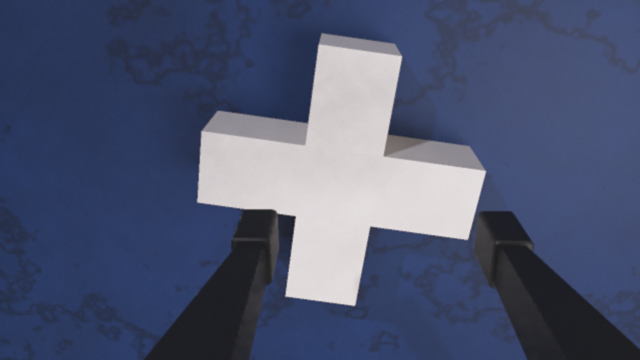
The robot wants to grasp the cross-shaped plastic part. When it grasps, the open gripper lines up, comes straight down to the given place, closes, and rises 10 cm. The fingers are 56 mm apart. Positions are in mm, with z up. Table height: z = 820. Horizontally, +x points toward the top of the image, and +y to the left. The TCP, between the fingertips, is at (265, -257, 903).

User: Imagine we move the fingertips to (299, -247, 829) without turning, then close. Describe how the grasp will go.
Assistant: It's held firmly, and lifts cleanly.

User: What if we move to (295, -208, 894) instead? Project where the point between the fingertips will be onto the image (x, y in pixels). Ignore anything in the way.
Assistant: (203, 117)

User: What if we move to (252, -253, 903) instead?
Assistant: (358, 271)

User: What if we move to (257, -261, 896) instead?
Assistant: (386, 244)
